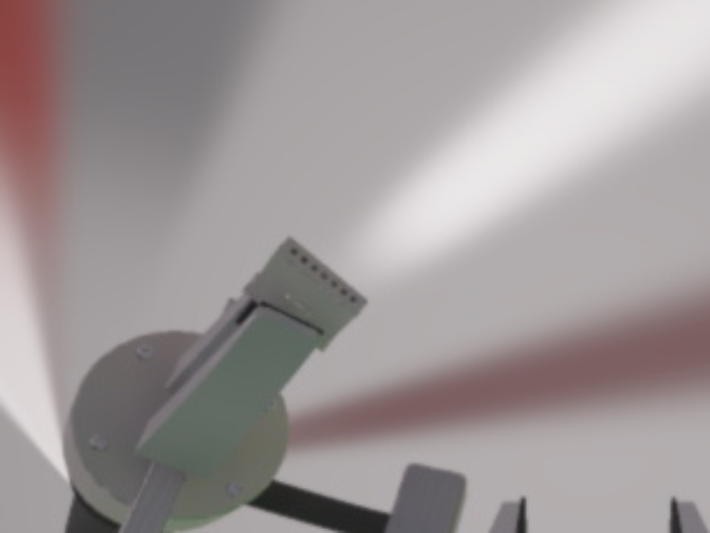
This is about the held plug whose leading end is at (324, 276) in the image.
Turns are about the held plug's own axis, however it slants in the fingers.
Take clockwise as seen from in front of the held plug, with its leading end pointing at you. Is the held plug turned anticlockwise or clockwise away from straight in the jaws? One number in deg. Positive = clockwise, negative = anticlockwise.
14
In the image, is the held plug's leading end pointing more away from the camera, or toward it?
toward
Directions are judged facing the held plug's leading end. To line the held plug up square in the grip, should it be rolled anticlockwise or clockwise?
anticlockwise
